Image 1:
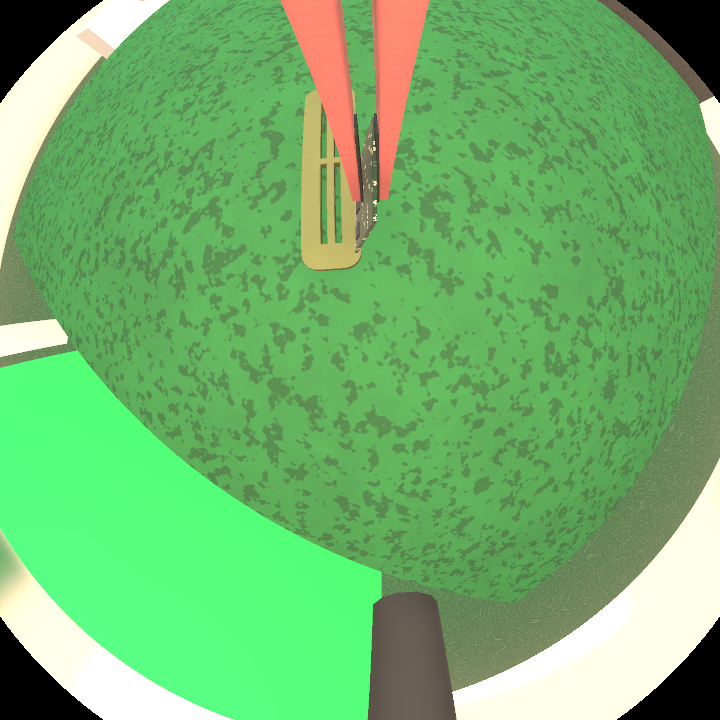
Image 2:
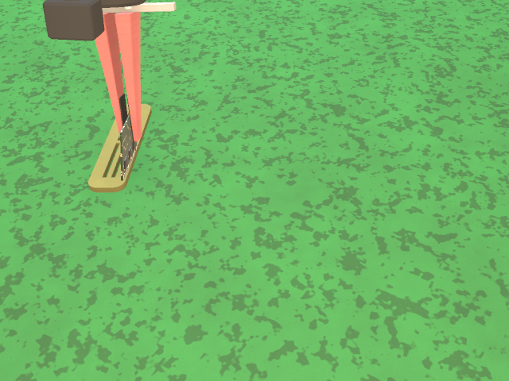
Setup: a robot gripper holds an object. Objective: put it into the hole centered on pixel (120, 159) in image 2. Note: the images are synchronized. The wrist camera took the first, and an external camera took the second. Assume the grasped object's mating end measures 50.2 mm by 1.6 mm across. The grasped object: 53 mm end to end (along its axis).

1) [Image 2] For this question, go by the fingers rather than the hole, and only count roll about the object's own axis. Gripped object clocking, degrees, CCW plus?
-2.6°
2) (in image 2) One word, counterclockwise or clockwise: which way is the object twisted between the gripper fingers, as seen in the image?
clockwise
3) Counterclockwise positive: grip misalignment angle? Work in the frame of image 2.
-2.6°
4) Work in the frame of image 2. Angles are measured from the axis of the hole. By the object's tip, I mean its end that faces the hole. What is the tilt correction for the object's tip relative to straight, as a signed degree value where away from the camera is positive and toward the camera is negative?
-4.1°
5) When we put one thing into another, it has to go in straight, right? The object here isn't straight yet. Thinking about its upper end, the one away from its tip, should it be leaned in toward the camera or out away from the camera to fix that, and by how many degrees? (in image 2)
Out away from the camera, 4.1 degrees.
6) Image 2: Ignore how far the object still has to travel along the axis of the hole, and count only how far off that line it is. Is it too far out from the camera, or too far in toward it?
Too far in toward the camera, 11.0 mm.
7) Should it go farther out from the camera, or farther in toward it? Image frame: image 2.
Farther out from the camera, 11.0 mm.
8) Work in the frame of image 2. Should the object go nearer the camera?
No
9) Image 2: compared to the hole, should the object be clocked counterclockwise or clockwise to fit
counterclockwise
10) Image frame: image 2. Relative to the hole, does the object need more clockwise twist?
No.
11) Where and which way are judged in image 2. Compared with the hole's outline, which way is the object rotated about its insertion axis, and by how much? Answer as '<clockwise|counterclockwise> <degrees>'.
clockwise 2.6
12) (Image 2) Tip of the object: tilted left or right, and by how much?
Left by 10.2°
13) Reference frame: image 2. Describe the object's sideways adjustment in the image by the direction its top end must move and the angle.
Left, 10.2°
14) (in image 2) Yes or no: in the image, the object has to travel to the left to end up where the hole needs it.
Yes
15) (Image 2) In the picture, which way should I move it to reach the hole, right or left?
left
